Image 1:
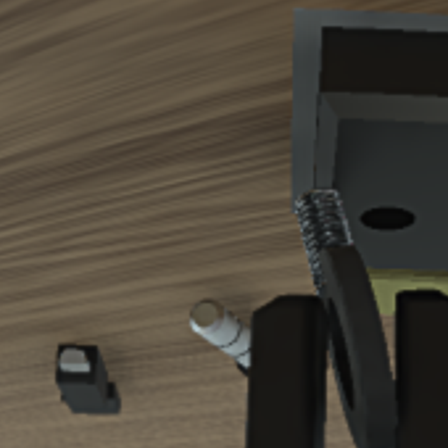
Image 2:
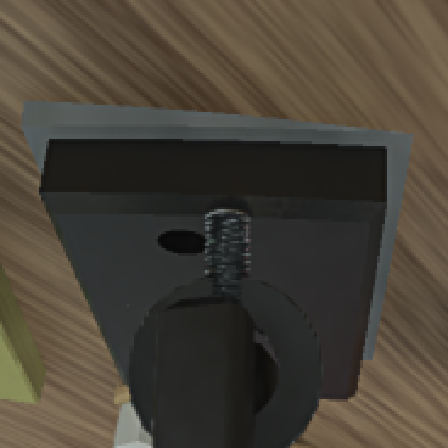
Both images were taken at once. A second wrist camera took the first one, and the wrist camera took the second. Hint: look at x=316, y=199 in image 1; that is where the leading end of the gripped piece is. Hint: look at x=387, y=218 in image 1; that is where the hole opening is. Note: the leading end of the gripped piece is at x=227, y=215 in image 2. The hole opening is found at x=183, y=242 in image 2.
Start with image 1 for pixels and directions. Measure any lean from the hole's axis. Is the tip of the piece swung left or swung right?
It's swung left.

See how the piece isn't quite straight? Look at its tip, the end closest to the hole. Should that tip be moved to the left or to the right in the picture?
Right
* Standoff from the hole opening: 0.7 mm

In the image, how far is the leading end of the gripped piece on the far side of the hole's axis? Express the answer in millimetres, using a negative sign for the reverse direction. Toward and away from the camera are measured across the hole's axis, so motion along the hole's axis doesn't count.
-6.2

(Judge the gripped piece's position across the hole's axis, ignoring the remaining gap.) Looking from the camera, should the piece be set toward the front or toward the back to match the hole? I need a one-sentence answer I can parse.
It should be set toward the back.
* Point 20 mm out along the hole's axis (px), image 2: x=167, y=402

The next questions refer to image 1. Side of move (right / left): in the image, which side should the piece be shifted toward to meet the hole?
Right
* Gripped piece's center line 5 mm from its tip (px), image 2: x=227, y=259
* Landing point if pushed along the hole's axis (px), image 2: x=228, y=209
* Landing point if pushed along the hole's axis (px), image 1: x=316, y=193
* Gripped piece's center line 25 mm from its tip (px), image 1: x=373, y=422

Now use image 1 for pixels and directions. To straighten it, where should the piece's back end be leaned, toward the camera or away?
It should be leaned away from the camera.
